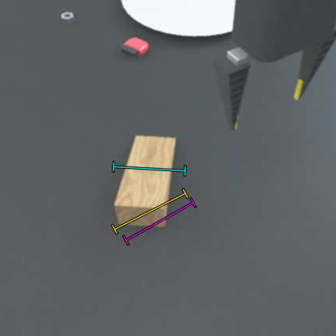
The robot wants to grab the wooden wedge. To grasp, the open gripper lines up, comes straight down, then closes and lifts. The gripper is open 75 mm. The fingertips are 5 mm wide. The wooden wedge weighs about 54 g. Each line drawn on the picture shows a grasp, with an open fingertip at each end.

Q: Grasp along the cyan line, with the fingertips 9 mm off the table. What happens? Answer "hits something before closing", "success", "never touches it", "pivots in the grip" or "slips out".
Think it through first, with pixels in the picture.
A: Open fingertips: [113, 166] and [185, 170]
Way in: clear.
The fingers overlap it by 8 mm from their tips.
Width at the pads: 43 mm
Once gripped, the pads press on it head-on.
Weight: about 54 g
Center of mass: [146, 184], 22 mm horizontally from the middle of where it's gripped
The pads can hold that.
Answer: success
